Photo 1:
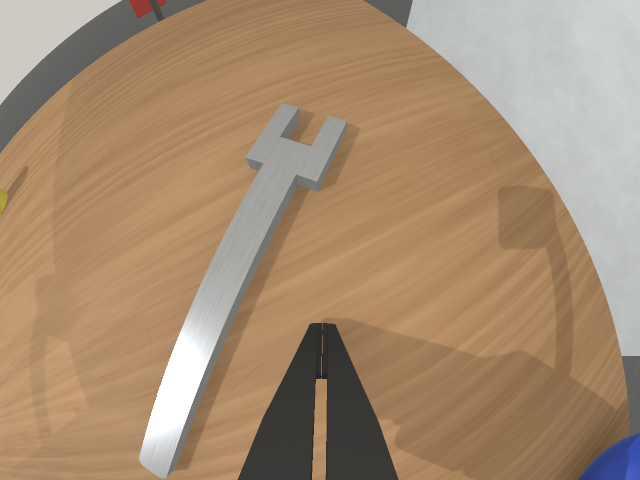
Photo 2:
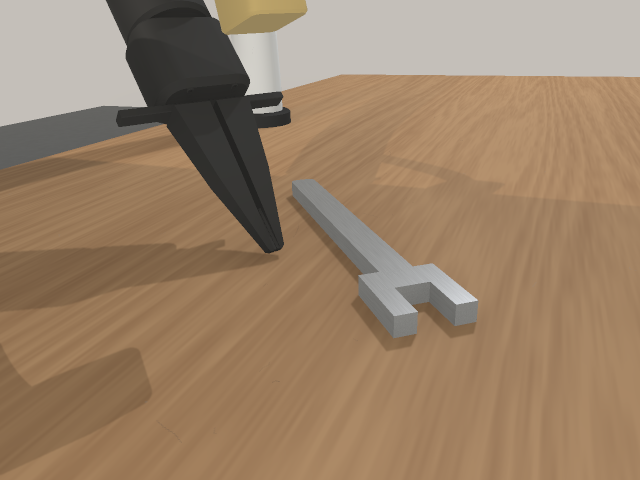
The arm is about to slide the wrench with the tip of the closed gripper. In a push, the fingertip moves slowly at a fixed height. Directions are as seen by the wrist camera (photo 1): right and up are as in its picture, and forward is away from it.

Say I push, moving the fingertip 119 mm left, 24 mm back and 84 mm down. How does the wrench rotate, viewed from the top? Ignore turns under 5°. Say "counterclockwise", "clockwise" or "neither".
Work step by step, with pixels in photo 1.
The push goes from (322, 326) to (135, 440).
In photo 1, it goes mostly left.
The center of mass is at (228, 277).
The push's line passes below the center of mass.
Pushing left, below the center of mass, turns it clockwise.
Answer: clockwise

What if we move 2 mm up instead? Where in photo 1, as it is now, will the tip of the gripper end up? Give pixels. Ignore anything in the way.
(322, 322)

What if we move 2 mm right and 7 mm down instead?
(327, 338)

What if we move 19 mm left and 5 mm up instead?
(285, 316)

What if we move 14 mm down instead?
(322, 350)
